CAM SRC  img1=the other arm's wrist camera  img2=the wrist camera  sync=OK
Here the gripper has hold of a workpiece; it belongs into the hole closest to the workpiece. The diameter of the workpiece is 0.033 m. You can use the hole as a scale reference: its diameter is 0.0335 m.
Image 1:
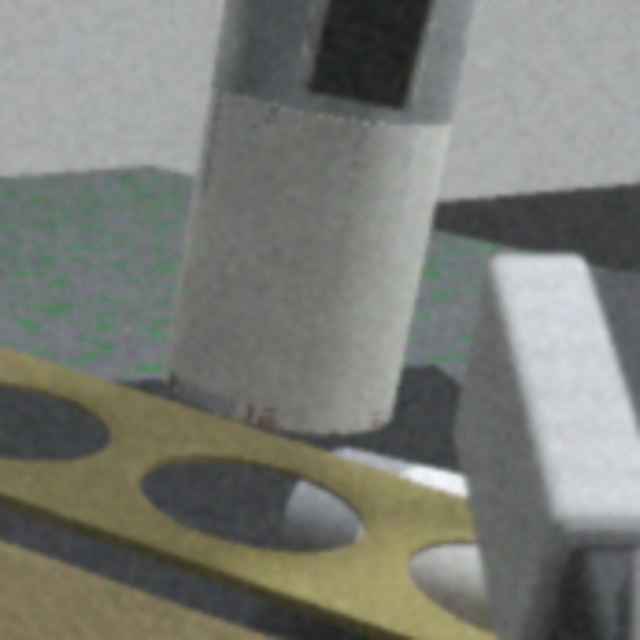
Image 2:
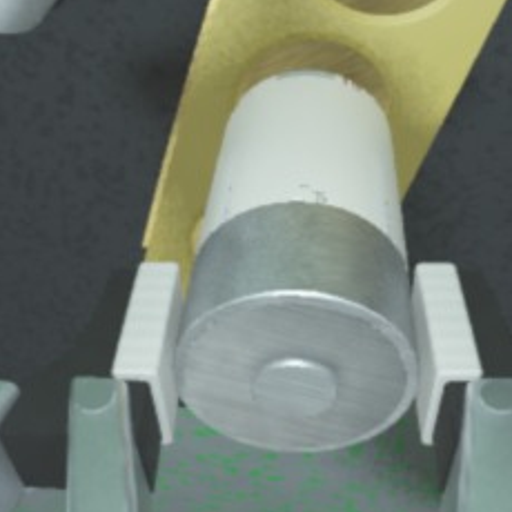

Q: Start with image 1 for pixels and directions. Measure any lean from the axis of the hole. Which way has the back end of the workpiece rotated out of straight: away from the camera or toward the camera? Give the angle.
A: Away from the camera, 2°

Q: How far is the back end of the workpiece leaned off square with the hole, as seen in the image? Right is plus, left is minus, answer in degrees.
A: -2°

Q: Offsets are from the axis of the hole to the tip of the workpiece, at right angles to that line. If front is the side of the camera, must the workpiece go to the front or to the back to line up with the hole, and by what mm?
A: To the front, 1.5 mm.
